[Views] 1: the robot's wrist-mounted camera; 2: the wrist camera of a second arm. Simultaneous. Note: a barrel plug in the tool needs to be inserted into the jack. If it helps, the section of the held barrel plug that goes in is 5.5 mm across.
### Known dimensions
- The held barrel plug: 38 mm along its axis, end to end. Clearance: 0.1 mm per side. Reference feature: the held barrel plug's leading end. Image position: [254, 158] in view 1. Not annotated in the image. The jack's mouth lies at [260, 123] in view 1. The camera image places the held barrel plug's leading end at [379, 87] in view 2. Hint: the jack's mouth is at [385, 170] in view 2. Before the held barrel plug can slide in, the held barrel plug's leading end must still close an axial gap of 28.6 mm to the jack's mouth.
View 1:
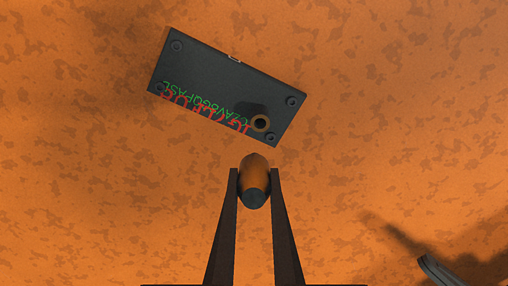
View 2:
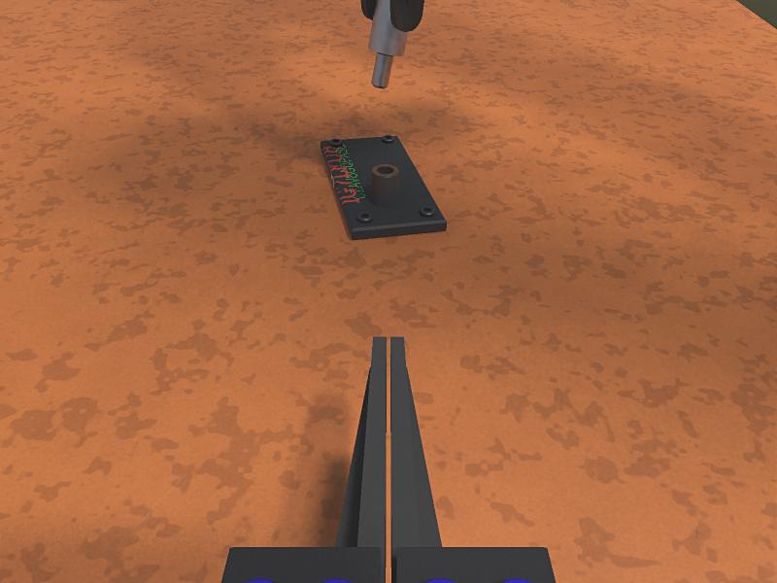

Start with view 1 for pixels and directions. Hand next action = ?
Tilt the barrel plug's rear end 13.2 degrees away from the camera, pivoting on its tip. Shift the barrel plug 0.0027 m right and 0.0014 m towards the camera. Then push it straight in.
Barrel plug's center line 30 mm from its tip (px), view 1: [253, 188]
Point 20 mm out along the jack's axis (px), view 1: [260, 144]
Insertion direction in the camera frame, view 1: [0.00, -0.49, 0.87]
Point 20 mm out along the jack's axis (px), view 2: [387, 114]
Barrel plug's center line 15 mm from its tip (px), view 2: [388, 38]
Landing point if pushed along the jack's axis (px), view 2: [377, 168]
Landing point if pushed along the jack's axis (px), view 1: [254, 126]
